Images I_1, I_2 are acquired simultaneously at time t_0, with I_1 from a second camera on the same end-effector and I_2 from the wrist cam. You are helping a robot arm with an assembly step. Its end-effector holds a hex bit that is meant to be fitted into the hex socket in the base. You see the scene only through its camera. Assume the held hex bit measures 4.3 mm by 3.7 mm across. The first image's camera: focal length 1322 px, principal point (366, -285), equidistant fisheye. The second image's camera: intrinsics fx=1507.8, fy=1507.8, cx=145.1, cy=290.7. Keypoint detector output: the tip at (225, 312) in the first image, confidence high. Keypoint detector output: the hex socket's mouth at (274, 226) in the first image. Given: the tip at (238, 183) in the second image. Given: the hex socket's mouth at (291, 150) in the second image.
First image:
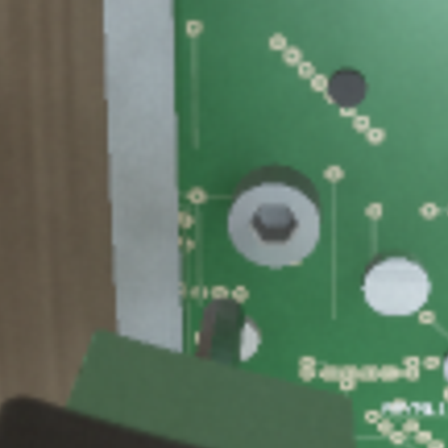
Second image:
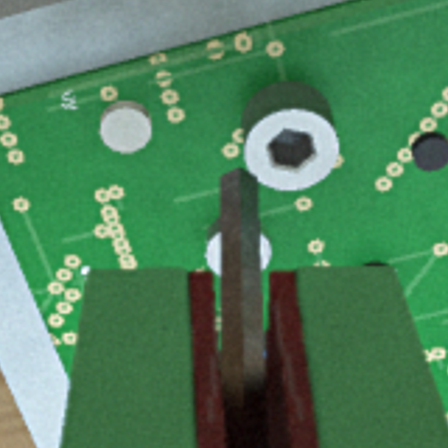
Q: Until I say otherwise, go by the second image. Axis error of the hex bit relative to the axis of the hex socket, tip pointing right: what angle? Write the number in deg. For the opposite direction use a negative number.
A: 3
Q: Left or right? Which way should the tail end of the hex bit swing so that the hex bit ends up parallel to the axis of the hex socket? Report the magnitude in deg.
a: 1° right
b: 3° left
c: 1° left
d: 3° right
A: d
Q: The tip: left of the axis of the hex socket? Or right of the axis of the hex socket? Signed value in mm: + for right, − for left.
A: -5.8
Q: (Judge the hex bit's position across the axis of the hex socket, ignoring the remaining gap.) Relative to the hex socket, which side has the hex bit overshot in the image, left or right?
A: Left
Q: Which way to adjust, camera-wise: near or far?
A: Far.
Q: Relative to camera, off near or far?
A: Near
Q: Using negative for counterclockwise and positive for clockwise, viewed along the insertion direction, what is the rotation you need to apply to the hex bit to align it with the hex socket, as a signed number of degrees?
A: -16°
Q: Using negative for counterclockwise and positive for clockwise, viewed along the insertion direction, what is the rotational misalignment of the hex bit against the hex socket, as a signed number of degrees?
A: +16°
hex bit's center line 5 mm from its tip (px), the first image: (221, 336)
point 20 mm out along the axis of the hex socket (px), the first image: (265, 306)
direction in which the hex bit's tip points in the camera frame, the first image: [-0.02, -0.07, 1.00]
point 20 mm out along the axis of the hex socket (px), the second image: (308, 259)
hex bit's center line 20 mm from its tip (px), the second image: (241, 307)
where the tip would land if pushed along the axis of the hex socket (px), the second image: (233, 127)
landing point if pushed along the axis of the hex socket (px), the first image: (232, 267)
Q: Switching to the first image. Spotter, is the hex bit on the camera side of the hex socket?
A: No
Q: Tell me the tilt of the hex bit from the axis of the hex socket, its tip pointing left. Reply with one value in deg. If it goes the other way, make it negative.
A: 0
